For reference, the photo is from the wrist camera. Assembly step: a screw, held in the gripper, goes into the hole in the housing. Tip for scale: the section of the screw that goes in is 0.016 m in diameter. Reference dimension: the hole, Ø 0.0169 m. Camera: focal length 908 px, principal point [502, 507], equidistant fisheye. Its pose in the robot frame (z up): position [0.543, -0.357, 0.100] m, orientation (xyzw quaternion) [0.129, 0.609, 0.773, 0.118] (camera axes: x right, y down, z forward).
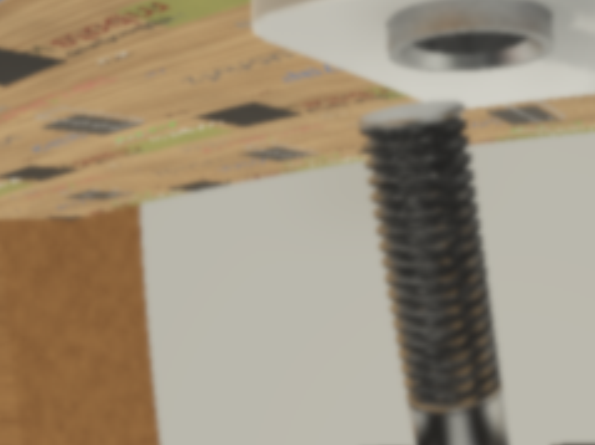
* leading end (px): [410, 110]
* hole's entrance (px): [471, 51]
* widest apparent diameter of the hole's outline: 117 px
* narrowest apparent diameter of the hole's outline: 31 px
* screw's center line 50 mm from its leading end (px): [458, 415]
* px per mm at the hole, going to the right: 6.9
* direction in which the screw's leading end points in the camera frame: [-0.11, -0.82, -0.56]
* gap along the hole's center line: 8.9 mm
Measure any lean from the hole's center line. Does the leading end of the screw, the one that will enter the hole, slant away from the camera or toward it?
toward
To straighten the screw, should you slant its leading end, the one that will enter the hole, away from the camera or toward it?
away
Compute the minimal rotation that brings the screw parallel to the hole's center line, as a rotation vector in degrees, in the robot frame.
[21, -4, 0]
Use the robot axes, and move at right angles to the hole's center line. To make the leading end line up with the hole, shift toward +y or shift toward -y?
+y
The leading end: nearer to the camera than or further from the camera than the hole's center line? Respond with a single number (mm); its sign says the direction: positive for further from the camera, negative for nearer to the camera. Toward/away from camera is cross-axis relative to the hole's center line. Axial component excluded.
-2.0
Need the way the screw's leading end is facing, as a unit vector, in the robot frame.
[-0.06, -0.36, -0.93]
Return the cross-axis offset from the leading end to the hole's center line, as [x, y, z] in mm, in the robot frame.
[-7.5, 5.4, 0.0]
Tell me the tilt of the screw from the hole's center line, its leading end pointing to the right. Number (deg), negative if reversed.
-5
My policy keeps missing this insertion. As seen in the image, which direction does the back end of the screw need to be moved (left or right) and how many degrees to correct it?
Left, 5 degrees
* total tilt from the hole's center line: 22°
